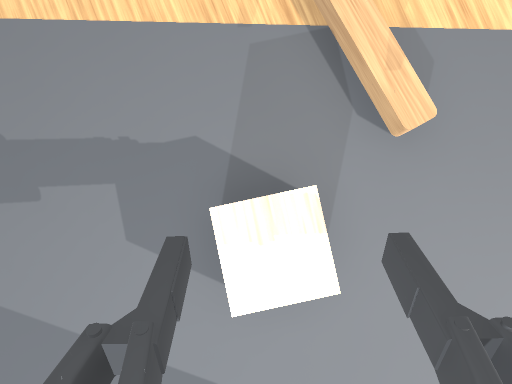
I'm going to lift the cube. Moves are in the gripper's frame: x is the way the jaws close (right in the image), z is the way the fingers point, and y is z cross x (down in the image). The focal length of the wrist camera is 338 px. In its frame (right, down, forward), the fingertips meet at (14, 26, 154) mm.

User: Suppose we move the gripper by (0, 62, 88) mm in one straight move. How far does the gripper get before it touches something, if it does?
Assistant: About 78 mm

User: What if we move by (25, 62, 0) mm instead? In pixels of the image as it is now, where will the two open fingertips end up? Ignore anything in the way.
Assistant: (247, 334) and (408, 331)

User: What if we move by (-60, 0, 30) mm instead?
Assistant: (85, 214) and (252, 211)

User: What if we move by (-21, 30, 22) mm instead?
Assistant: (164, 265) and (323, 262)

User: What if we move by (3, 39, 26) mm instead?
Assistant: (209, 271) and (362, 269)

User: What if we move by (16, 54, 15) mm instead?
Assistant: (233, 302) and (387, 300)

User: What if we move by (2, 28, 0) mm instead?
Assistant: (200, 292) and (378, 290)

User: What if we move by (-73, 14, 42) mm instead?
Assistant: (79, 222) and (231, 219)
